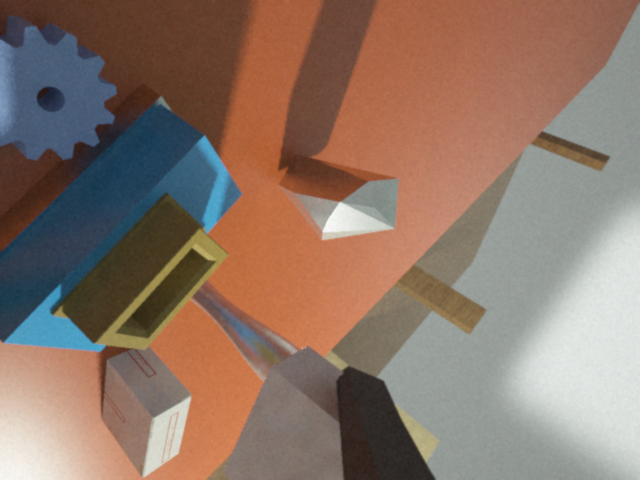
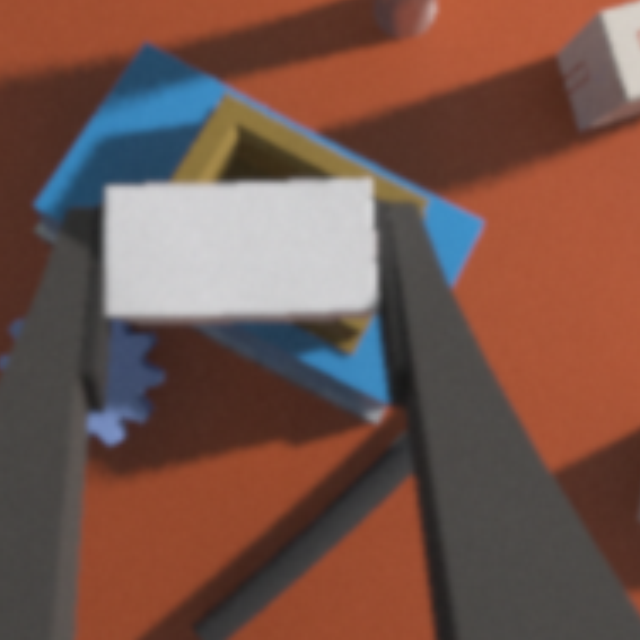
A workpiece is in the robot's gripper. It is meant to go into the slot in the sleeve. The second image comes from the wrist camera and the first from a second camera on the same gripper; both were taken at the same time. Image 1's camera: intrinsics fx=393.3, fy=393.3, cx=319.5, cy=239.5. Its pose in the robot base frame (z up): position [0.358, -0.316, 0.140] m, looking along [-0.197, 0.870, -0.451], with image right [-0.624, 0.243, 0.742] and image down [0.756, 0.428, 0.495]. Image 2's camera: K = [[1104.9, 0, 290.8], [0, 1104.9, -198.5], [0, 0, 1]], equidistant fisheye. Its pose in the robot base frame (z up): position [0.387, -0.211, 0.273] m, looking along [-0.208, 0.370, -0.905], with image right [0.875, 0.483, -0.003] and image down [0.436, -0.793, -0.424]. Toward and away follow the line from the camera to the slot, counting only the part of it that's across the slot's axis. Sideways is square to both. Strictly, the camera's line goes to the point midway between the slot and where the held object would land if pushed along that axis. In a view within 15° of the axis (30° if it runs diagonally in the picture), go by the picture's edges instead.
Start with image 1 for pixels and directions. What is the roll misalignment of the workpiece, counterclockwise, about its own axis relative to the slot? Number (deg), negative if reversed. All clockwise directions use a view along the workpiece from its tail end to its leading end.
31

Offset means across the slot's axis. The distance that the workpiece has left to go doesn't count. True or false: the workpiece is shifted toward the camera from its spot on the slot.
True

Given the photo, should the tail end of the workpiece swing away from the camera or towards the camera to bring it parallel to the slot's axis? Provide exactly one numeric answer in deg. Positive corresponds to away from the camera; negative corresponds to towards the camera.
9

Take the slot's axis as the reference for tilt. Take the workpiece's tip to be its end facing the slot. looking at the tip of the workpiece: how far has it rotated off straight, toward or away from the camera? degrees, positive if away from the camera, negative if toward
+9°
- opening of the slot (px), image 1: (170, 293)
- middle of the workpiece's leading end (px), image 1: (266, 406)
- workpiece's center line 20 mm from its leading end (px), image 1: (326, 460)
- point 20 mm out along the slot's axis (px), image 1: (209, 328)
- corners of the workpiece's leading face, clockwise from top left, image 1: (270, 366), (307, 345), (263, 438), (222, 471)
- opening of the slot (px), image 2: (290, 209)
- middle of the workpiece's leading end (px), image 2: (251, 266)
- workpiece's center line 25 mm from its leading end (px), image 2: (239, 250)
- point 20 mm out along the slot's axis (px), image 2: (300, 184)
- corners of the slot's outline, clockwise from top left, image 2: (238, 134), (385, 212), (345, 286), (194, 204)
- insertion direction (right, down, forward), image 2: [-0.09, 0.57, 0.81]
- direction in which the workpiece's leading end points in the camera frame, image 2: [0.03, 0.48, 0.88]
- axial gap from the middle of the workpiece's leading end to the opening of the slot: 55.4 mm
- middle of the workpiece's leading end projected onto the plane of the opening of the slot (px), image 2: (234, 318)
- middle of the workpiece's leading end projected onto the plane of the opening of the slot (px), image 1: (129, 280)
